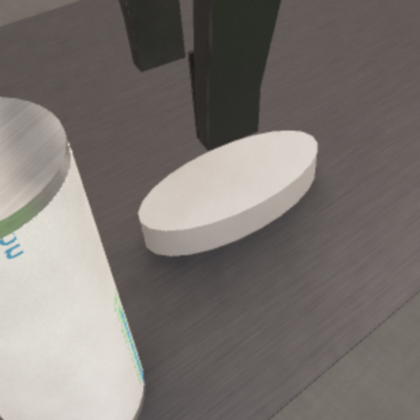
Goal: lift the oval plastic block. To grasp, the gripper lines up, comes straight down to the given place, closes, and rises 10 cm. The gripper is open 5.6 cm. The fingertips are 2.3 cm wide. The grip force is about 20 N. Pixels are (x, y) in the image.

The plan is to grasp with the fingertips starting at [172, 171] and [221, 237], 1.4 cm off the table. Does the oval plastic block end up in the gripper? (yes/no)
yes
